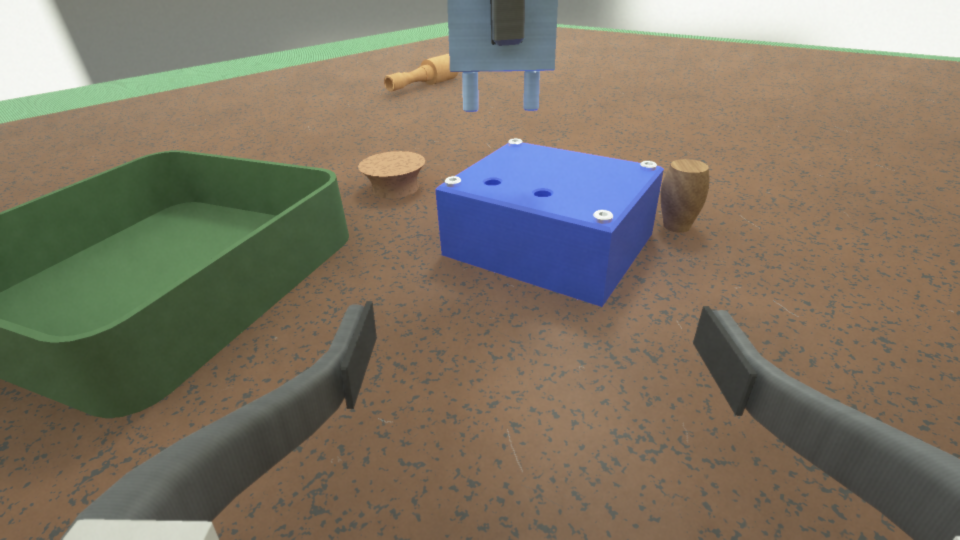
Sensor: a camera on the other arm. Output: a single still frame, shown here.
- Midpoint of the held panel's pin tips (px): [500, 110]
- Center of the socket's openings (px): [517, 186]
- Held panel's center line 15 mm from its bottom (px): [501, 68]
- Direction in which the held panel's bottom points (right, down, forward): [0.01, 0.91, 0.42]
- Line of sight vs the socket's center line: 66°
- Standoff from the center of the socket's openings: 29.1 mm
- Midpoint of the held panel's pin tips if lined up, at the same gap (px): [517, 115]
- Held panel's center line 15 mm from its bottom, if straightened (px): [500, 69]
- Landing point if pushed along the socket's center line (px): [502, 180]
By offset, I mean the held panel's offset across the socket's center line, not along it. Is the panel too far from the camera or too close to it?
Too far from the camera, by 6.8 mm.
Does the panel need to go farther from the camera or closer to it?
Closer to the camera, by 6.8 mm.
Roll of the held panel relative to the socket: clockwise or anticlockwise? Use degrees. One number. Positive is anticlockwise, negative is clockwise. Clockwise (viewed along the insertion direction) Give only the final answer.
35
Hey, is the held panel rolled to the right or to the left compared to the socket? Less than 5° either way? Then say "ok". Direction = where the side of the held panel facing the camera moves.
Right
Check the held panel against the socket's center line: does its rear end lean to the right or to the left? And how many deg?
1° right
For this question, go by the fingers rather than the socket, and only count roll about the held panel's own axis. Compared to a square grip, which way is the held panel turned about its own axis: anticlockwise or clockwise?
Clockwise
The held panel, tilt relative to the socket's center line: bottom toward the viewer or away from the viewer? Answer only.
Toward
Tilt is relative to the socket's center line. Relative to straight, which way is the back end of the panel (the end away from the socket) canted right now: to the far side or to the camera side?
Far side
